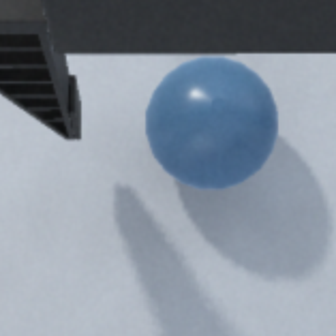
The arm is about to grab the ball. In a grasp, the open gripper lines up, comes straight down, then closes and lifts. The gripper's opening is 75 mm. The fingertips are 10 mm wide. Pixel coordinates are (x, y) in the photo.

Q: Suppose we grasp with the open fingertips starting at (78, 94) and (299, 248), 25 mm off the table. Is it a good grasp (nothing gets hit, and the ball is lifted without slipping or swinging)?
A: No.
